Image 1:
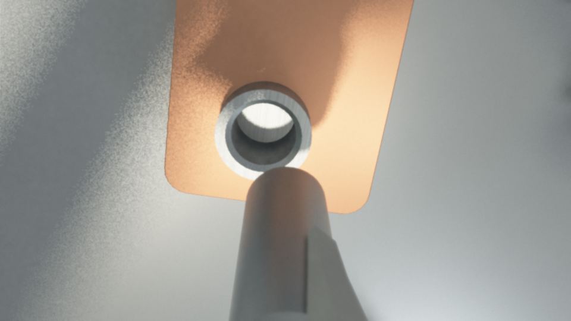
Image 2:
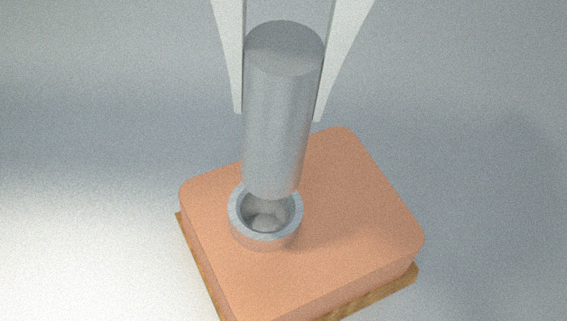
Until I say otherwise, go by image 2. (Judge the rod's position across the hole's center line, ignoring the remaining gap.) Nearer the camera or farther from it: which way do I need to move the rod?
Farther from it.
